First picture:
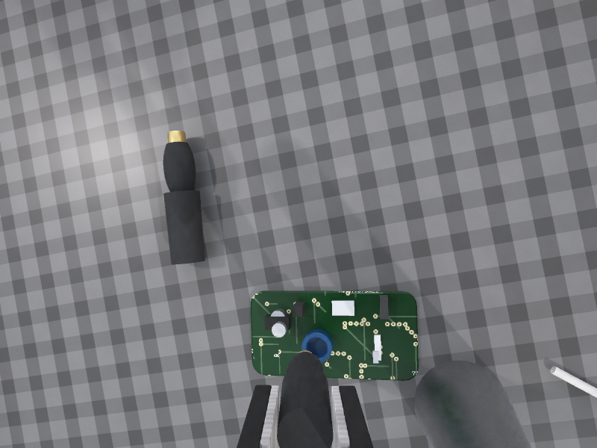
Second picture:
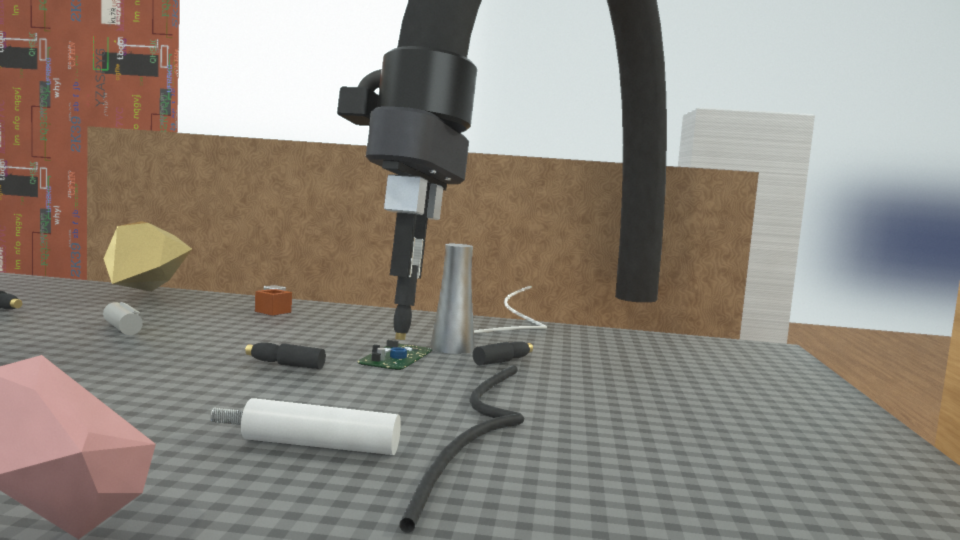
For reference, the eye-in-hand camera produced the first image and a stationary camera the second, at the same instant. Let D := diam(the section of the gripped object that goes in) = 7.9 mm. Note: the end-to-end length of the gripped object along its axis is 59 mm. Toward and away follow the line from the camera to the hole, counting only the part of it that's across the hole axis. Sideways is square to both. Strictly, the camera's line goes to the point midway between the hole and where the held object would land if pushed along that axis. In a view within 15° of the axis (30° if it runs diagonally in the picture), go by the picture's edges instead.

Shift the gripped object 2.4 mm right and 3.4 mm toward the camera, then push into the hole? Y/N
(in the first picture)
No. Tilt the gripped object's rear end 8 deg left and 4 deg away from the camera, pivoting on its leading end. Then make that move, and slide it straight in.
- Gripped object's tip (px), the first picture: (305, 359)
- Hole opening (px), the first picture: (316, 348)
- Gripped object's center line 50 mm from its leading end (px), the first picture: (305, 419)
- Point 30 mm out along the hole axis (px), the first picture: (305, 374)
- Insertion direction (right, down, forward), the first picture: [0.17, -0.01, 0.99]
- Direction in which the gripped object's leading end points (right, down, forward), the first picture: [0.02, -0.01, 1.00]
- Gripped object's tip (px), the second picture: (400, 339)
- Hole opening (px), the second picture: (398, 349)
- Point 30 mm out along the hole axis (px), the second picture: (400, 311)
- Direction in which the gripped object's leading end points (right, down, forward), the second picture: [-0.11, 0.99, -0.02]
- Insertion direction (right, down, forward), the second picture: [-0.07, 0.99, 0.13]
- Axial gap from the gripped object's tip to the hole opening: 8.8 mm
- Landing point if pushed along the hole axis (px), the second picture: (399, 350)
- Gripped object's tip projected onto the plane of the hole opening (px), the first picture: (308, 352)
